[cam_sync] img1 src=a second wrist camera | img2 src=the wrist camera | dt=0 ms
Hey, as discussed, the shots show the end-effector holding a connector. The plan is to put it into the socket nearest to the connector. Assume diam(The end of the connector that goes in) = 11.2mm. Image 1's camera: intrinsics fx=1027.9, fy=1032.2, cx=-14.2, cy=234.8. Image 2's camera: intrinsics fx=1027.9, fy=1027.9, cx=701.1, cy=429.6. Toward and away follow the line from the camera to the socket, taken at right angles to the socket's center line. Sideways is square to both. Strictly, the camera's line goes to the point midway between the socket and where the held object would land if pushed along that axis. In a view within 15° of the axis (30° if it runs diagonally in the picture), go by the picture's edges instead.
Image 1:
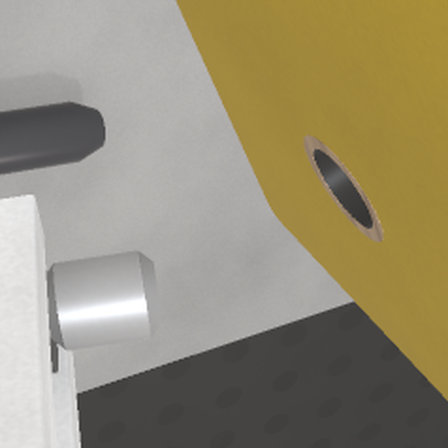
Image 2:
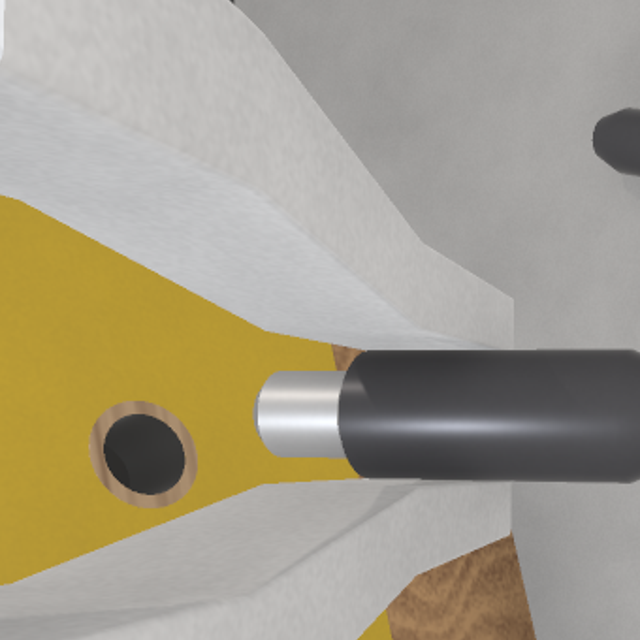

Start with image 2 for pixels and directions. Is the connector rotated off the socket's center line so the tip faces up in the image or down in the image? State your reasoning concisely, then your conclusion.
Tip at [271, 413]
30 mm back along its center line: [491, 415]
If it were straight, that would be at [437, 341]
The difference has a component of 91.8 px down in the image
At about 8.39 px/mm, that's 91.8 / 8.39 = 10.9 mm
Its back end leans asin(10.9 / 30) = 21° that way, so its tip points up in the image
Answer: Up
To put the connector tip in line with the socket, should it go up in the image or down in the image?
Up
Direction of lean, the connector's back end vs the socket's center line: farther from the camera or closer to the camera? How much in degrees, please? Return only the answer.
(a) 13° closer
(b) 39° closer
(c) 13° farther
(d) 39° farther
c
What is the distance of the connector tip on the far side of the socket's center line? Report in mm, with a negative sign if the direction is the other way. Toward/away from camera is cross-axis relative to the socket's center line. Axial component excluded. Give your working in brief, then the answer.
Image 2: tip at [271, 413], socket at [145, 454]
Image 1: tip at [158, 292], socket at [342, 188]
Let g be the gap along the axis, d the offset away from image 2's camera, and s the offset downward in image 2
s ≈ 1.8 mm
In image 2 it looks 15.1 mm out along the axis: 0.57 g + 0.82 d - 0.01 s = 15.1
In image 1 it looks 25.1 mm out along the axis: 0.98 g + 0.19 d - 0.11 s = 25.1
Solving: g = 25.7 mm, d = 0.6 mm
Answer: 0.6
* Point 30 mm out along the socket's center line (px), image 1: [138, 322]
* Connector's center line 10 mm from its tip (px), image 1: [78, 304]
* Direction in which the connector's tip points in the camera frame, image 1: [0.98, -0.15, -0.14]
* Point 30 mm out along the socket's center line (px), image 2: [283, 392]
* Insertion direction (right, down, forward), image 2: [-0.84, 0.27, 0.47]
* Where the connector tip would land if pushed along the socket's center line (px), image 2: [154, 464]
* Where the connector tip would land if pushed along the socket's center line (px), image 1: [335, 176]
